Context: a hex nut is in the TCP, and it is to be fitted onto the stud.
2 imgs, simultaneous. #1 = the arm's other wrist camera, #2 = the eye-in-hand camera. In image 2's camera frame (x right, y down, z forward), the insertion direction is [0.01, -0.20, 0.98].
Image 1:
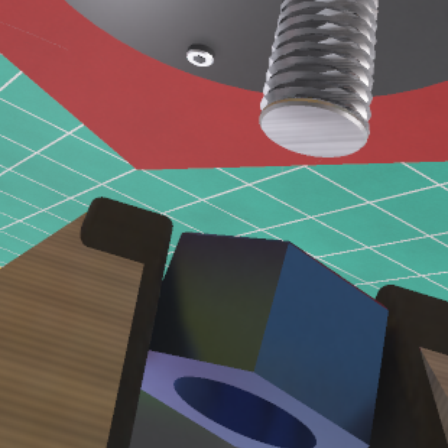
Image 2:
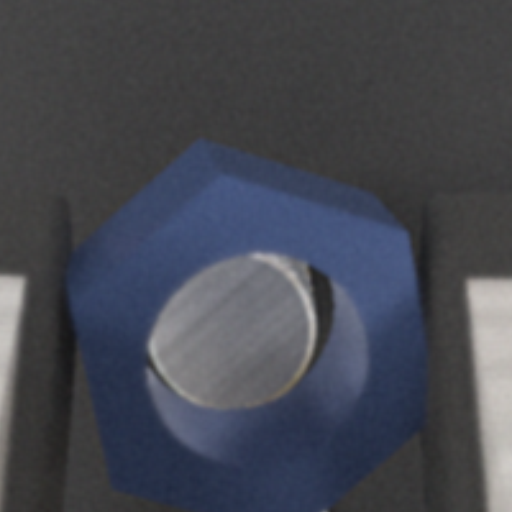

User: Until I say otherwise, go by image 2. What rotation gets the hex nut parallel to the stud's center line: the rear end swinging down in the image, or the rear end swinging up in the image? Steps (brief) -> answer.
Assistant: Leading end at (233, 311)
10 mm back along its center line: (263, 371)
If it were straight, that would be at (232, 354)
The difference has a component of 18.0 px down in the image
At about 21.09 px/mm, that's 18.0 / 21.09 = 0.9 mm
Its rear end leans asin(0.9 / 10) = 5° that way, so its leading end points up in the image
=> up
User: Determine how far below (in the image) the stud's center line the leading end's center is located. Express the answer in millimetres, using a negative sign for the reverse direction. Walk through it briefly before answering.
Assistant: Leading end at (233, 311), stud at (231, 331)
Gap along the axis ≈ 12.1 mm
Pushed straight on, it lands at (235, 269)
Its miss has a component of 62.0 px up in the image
Scale that way ≈ 17.16 px/mm
Offset = 62.0 / 17.16 = 3.6 mm
=> -3.6
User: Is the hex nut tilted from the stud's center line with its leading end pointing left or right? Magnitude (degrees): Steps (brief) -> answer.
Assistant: Leading end at (233, 311)
10 mm back along its center line: (263, 371)
If it were straight, that would be at (232, 354)
The difference has a component of 30.8 px right
At about 21.63 px/mm, that's 30.8 / 21.63 = 1.4 mm
Its rear end leans asin(1.4 / 10) = 8° that way, so its leading end points left
=> left, 8 degrees
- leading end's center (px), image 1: (276, 291)
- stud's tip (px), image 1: (312, 132)
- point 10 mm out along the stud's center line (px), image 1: (295, 251)
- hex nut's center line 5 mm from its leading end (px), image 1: (257, 359)
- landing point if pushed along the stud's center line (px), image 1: (297, 148)
